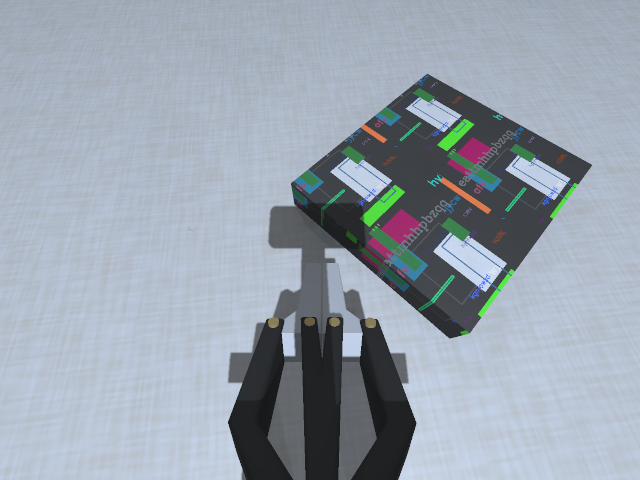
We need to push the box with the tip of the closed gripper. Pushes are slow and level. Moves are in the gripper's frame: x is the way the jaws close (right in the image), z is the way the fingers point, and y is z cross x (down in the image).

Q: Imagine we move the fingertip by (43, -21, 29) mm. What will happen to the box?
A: It slides along with almost no turn.
